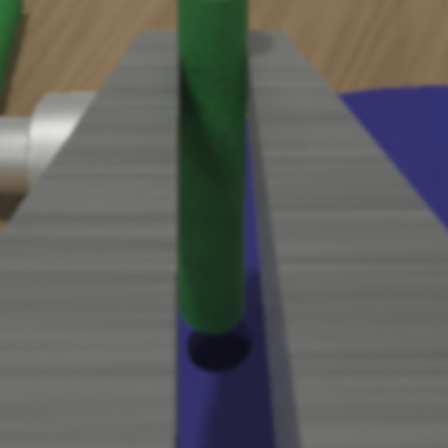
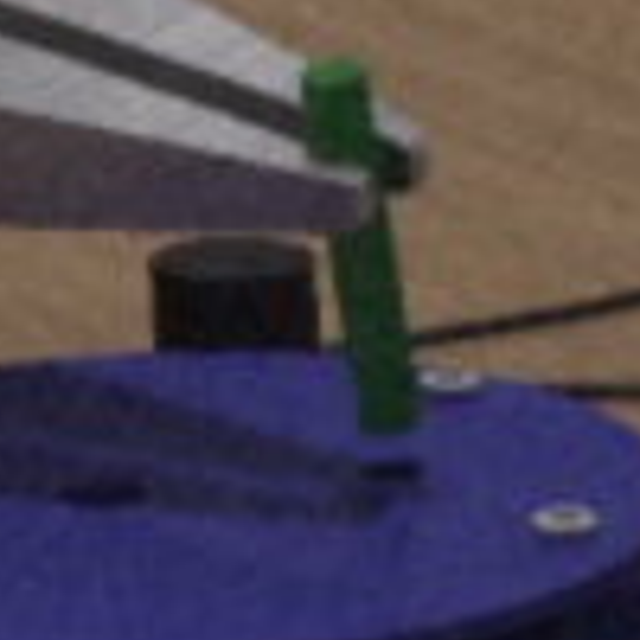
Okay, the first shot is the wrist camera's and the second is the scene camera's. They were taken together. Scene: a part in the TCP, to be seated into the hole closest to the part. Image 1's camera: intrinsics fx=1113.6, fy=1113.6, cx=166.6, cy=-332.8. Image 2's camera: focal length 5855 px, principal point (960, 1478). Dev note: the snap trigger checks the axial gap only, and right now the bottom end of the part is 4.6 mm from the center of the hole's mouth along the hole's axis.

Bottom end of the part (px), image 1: (211, 305)
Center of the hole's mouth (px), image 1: (219, 343)
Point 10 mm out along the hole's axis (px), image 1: (201, 259)
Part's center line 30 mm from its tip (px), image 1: (212, 31)
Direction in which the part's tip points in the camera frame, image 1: [0.01, 0.96, 0.27]
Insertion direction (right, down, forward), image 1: [0.18, 0.95, 0.25]
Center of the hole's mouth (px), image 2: (392, 470)
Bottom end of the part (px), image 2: (390, 423)
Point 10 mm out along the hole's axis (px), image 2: (387, 367)
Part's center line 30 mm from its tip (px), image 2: (340, 125)
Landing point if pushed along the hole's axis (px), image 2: (392, 470)
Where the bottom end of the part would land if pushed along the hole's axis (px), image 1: (219, 343)
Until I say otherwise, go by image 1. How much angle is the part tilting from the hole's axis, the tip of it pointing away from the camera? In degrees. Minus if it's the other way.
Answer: +2
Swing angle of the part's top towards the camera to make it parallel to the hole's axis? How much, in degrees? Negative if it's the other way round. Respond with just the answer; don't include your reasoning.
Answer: -2
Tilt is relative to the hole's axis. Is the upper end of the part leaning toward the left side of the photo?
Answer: No
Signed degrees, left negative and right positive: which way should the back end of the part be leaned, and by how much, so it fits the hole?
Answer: -10°
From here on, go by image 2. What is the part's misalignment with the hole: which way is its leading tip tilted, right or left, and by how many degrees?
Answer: Right, 6 degrees
